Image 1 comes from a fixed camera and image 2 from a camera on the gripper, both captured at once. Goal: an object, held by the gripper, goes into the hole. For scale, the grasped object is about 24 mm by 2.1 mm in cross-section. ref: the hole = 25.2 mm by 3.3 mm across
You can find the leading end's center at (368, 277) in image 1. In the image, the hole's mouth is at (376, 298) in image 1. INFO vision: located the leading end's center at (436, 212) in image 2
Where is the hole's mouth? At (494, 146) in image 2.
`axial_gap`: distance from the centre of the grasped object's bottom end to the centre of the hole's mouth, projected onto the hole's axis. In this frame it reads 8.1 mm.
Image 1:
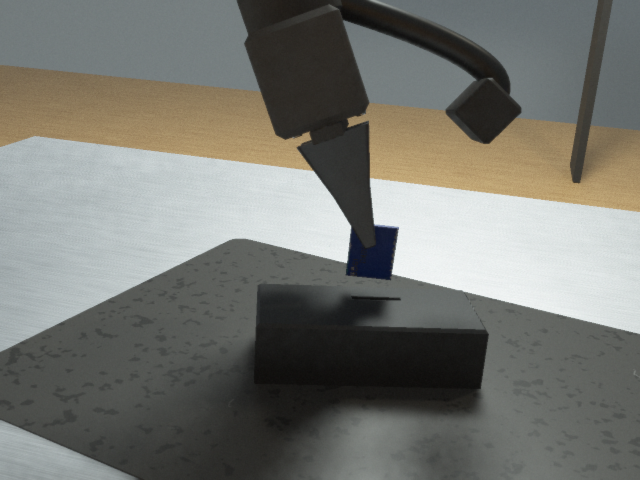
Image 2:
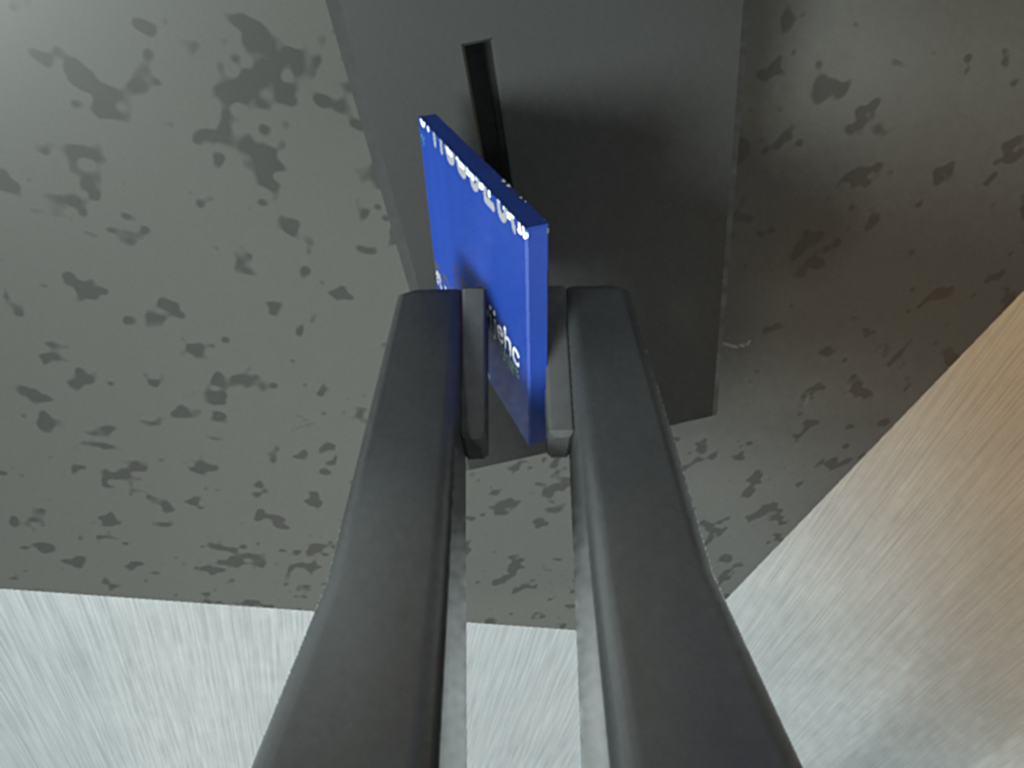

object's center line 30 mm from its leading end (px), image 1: (374, 228)
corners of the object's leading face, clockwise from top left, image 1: (345, 273), (391, 278), (391, 280), (345, 275)
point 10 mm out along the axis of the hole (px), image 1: (377, 280)
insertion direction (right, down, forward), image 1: [-0.06, 0.94, 0.34]
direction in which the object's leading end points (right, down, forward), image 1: [-0.07, 0.84, 0.53]
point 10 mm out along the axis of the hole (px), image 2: (506, 177)
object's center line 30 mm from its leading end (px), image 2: (529, 337)
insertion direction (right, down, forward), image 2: [-0.17, -0.64, 0.75]
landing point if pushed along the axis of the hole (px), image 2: (432, 186)
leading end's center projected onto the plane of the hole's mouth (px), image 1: (367, 291)
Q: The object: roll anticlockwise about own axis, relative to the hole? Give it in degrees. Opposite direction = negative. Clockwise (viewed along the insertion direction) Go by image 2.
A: -7.0
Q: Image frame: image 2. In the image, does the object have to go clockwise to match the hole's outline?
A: No.
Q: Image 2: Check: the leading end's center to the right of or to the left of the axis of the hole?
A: left
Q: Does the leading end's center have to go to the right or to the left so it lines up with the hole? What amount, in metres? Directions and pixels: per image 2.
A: right, 0.0094 m
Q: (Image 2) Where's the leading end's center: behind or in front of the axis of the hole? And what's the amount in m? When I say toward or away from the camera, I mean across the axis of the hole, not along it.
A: behind, 0.0030 m
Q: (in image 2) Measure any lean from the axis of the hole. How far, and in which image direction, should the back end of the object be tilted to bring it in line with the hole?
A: 12.6° to the left
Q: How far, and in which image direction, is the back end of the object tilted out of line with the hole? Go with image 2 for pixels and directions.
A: 12.6° to the right
